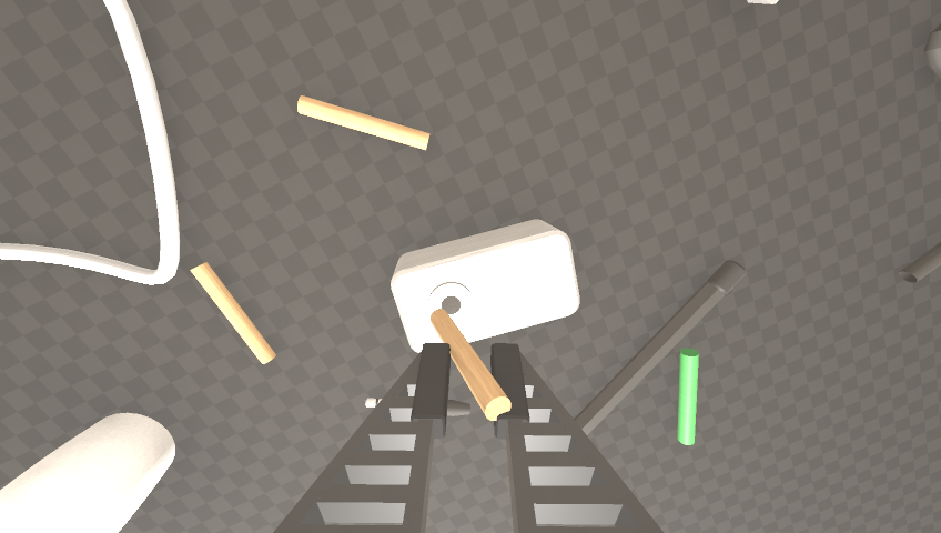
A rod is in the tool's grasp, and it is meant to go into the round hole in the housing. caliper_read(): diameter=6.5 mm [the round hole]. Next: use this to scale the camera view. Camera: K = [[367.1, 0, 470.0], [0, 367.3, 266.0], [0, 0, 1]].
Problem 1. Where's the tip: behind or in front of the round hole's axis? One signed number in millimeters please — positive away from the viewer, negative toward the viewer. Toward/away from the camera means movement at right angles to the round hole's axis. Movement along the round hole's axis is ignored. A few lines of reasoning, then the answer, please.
Tip at (438, 317), round hole at (451, 305)
Gap along the axis ≈ 8.8 mm
Pushed straight in, it lands at (438, 306)
Its miss has a component of 0.4 px away from the viewer
Scale that way ≈ 2.82 px/mm
Offset = 0.4 / 2.82 = 0.1 mm
Answer: 0.1
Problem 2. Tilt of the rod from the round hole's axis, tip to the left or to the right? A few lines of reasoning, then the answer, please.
Tip at (438, 317)
30 mm back along its center line: (474, 371)
If it were straight, that would be at (440, 370)
The difference has a component of 33.2 px to the right
At about 4.31 px/mm, that's 33.2 / 4.31 = 7.7 mm
Its back end leans asin(7.7 / 30) = 15° that way, so its tip points to the left
Answer: Left
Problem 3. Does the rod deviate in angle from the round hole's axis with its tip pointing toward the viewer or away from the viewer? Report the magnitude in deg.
Toward, 4°
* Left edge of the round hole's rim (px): (441, 306)
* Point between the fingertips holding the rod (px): (470, 352)
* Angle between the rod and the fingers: 24°
